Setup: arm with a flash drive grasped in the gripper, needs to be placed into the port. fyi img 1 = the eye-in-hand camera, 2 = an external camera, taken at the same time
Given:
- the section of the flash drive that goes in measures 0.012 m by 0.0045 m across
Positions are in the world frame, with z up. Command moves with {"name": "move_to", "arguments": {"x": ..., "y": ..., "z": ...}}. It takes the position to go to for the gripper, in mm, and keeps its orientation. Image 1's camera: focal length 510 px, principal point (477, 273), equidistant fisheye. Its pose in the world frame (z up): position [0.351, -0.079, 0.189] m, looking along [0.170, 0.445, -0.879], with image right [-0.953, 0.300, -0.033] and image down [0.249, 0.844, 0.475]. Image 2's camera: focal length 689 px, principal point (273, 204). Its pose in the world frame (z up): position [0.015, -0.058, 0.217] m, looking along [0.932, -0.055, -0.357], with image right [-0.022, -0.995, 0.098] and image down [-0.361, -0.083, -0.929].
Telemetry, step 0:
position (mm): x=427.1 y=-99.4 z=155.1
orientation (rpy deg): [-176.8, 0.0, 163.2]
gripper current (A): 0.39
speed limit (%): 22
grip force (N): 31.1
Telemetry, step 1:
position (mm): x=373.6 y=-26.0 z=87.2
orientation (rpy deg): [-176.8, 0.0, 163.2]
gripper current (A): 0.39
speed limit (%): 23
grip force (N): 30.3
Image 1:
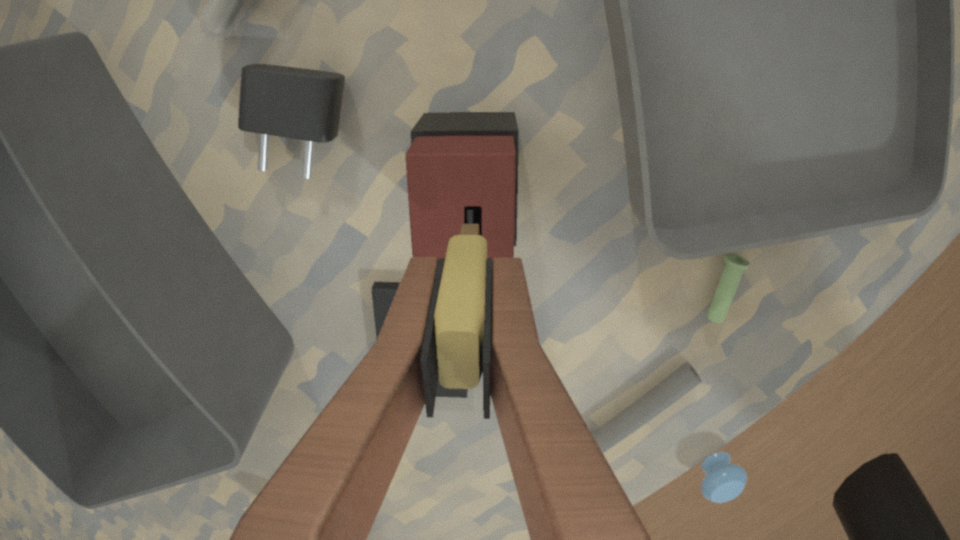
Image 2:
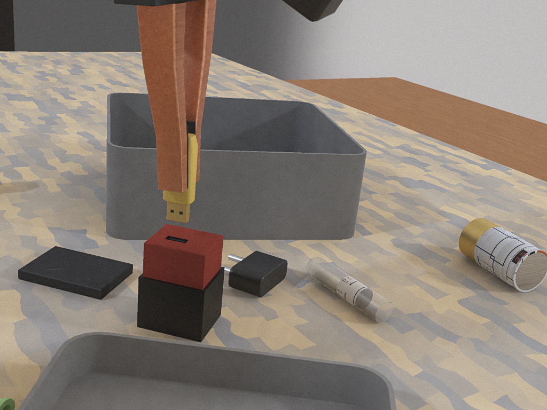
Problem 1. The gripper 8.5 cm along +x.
{"name": "move_to", "arguments": {"x": 458.6, "y": -26.0, "z": 87.2}}
